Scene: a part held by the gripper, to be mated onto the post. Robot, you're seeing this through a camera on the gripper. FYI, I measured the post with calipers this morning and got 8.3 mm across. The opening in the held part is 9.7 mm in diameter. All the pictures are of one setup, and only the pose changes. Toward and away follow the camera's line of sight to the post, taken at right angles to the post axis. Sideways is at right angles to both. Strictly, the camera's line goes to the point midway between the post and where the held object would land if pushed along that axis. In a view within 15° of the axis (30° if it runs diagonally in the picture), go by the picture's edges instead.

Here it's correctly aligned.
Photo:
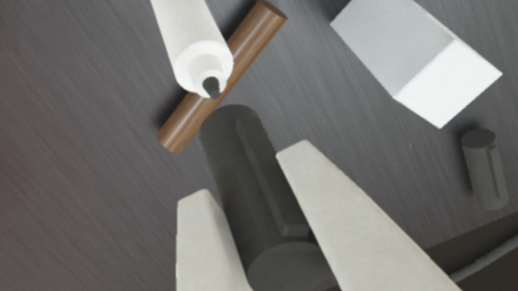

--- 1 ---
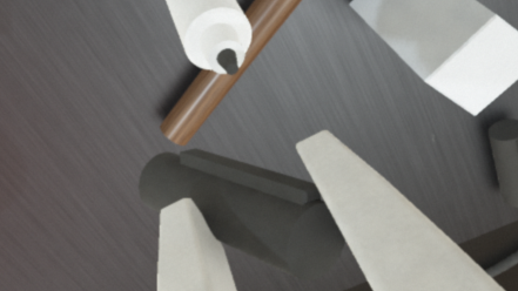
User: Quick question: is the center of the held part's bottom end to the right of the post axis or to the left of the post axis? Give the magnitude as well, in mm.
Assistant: 20.7 mm left

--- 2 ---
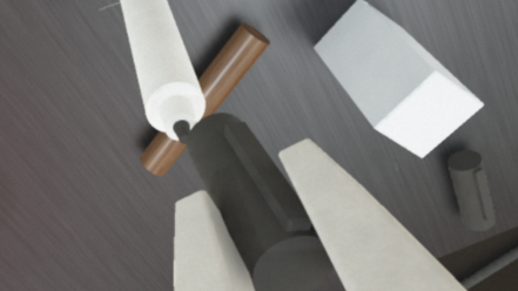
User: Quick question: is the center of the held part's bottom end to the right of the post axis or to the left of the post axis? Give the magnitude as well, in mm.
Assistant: 6.3 mm right

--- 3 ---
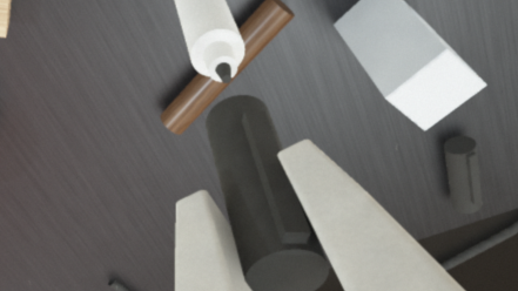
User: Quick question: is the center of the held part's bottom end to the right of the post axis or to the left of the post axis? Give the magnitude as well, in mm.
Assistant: 0.8 mm left

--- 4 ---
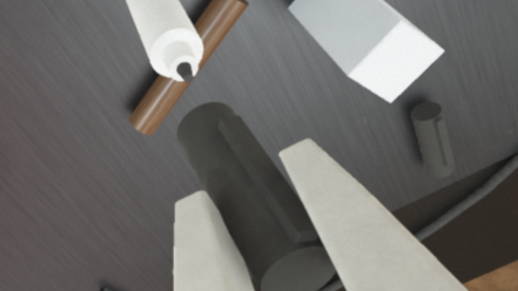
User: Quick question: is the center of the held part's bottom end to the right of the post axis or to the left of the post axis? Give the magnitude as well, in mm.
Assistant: 1.2 mm left

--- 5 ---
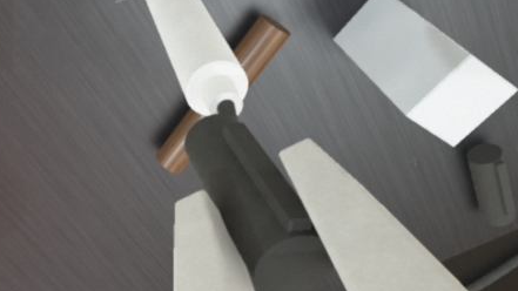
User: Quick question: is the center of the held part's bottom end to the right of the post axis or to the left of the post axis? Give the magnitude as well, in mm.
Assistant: 5.3 mm left

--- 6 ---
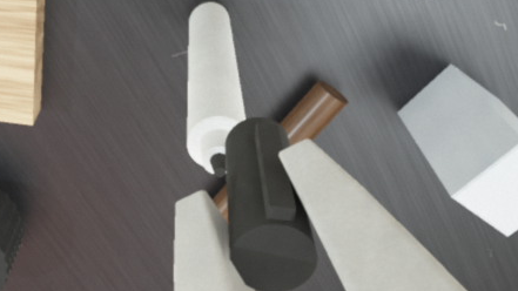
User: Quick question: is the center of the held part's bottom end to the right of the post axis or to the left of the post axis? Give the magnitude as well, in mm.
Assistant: 8.4 mm right

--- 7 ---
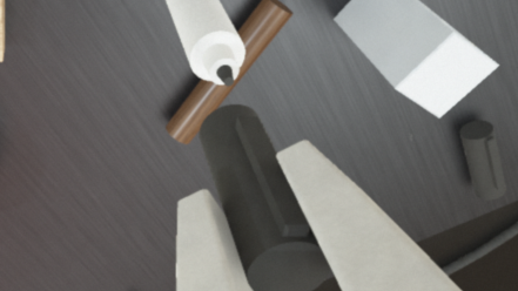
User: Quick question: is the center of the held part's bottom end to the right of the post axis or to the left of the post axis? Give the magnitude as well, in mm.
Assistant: 4.1 mm left
